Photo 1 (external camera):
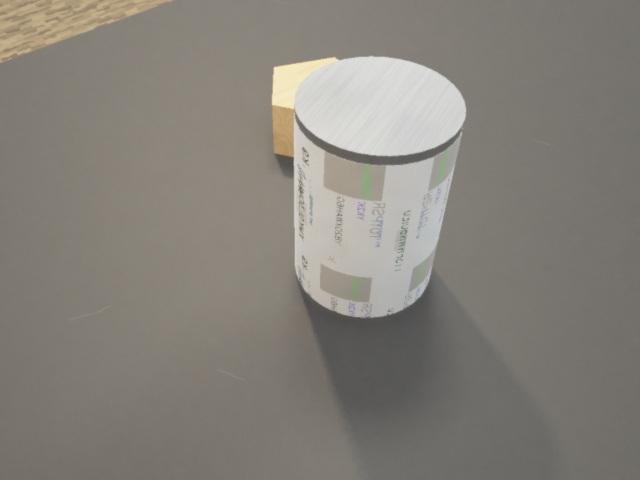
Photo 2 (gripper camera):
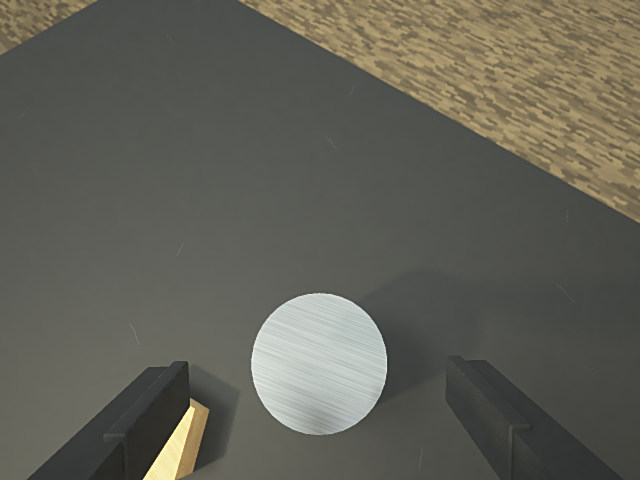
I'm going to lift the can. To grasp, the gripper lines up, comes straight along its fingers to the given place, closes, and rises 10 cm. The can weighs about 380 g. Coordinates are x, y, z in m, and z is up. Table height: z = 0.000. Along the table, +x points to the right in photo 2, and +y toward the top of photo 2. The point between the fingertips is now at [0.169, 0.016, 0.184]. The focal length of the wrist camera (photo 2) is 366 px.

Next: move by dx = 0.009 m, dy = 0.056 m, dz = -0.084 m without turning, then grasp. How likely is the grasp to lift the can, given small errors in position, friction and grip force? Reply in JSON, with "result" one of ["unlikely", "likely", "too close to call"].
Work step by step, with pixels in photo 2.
Open fingertips: [261, 297] and [403, 295]
Their height above the table: 0.099 m
Way in: clear.
The fingers overlap it by 0.016 m from their tips.
They meet a corner or a slope.
That's too steep for friction to hold.
Answer: {"result": "unlikely"}

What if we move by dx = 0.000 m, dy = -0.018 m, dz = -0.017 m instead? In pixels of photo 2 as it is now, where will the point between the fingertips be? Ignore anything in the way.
[318, 439]

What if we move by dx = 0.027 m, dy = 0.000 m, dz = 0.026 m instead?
[415, 373]

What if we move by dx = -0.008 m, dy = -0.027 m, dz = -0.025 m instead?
[296, 464]

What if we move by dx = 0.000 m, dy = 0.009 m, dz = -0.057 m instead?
[318, 372]
